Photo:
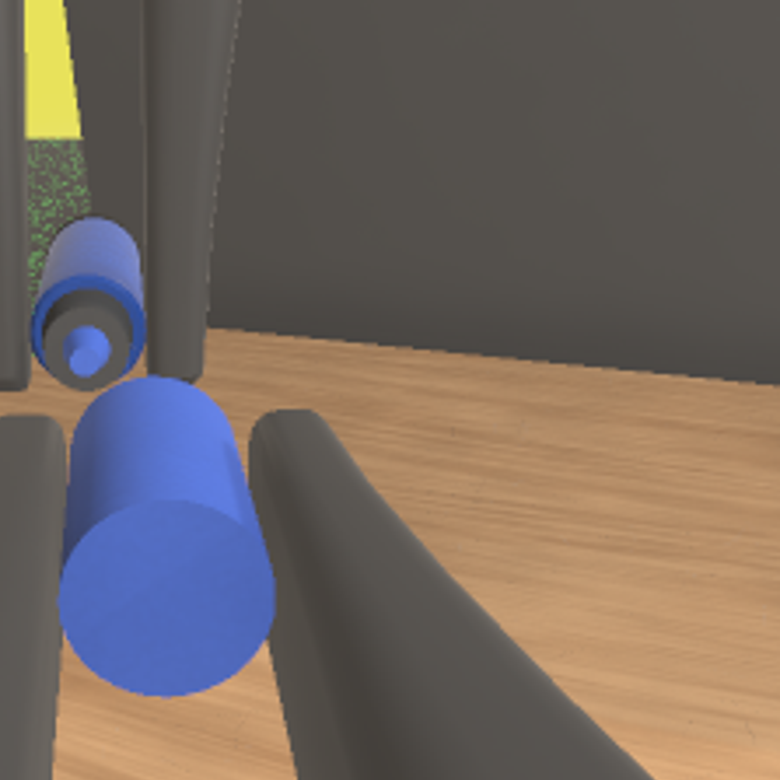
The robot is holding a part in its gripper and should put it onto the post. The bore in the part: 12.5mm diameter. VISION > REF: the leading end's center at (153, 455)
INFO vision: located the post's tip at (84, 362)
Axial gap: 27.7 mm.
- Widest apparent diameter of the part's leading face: 166 px
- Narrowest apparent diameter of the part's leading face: 156 px
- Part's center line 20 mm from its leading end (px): (160, 532)
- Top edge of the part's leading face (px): (153, 375)
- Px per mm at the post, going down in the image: 8.5
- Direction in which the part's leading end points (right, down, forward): [-0.01, -0.21, 0.98]
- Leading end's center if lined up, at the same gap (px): (78, 433)
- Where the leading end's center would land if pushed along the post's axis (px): (146, 381)
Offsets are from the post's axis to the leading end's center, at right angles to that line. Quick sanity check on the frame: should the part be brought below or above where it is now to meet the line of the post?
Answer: Above
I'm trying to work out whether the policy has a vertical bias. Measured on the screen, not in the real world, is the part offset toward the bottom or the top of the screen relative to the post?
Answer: Bottom
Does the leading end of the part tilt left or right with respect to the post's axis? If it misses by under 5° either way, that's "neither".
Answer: neither
